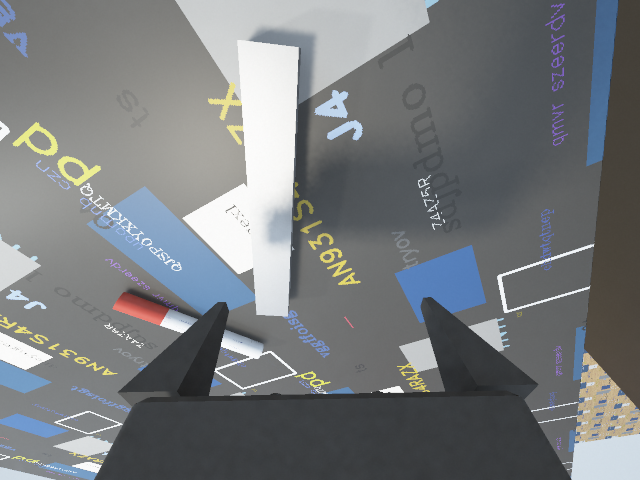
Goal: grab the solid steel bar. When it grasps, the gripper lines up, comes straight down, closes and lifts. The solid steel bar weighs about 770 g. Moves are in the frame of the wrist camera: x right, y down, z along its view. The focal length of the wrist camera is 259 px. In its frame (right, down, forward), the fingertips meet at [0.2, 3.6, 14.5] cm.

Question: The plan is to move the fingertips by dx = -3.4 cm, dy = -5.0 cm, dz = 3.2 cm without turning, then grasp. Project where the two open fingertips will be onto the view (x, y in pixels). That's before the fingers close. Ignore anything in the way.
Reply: [194, 222] and [353, 218]

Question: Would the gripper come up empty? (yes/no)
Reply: no

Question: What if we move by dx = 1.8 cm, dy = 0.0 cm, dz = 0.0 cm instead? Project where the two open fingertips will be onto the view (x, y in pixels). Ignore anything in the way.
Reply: [260, 306] and [454, 301]

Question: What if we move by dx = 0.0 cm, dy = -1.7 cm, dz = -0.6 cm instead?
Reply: [223, 276] and [426, 272]

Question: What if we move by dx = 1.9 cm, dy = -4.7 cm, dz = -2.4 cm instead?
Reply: [249, 218] and [482, 212]
